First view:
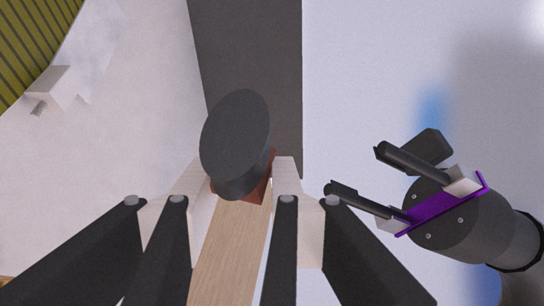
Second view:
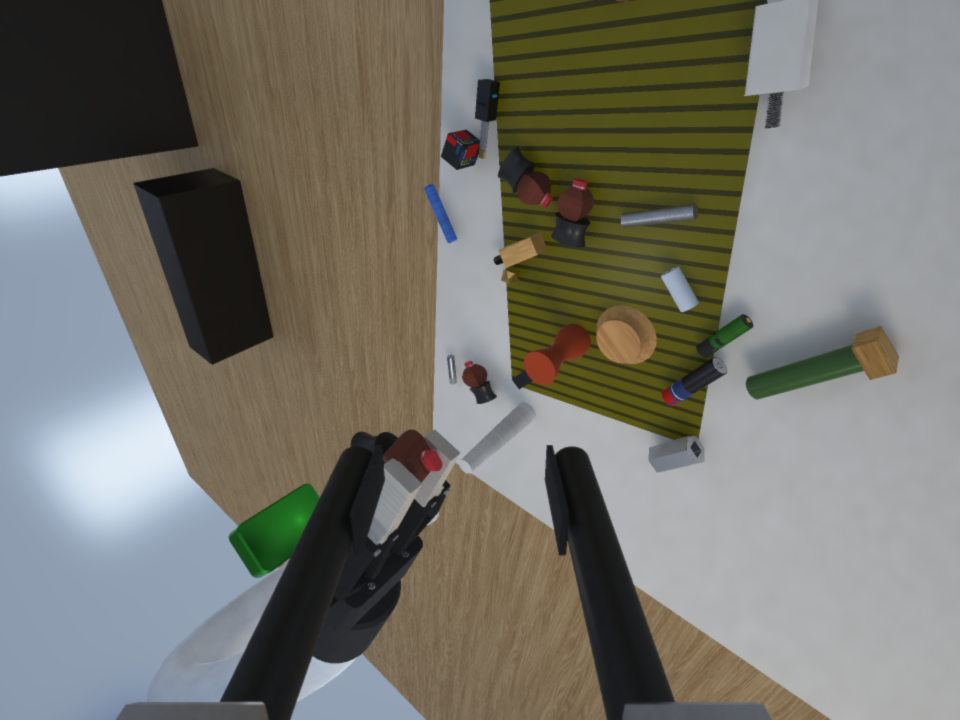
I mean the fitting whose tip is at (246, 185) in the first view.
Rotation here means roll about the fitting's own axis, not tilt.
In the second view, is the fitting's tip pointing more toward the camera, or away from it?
toward
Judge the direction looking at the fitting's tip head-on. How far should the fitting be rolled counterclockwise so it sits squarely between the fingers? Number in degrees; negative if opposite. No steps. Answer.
-14
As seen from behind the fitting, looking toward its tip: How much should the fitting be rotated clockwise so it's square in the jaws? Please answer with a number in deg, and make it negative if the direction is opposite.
-14
